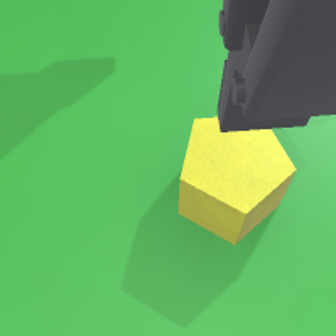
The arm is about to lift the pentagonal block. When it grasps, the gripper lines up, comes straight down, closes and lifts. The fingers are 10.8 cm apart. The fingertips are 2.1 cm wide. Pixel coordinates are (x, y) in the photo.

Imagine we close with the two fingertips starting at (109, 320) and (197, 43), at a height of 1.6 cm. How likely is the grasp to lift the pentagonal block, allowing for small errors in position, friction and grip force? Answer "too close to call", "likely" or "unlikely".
too close to call
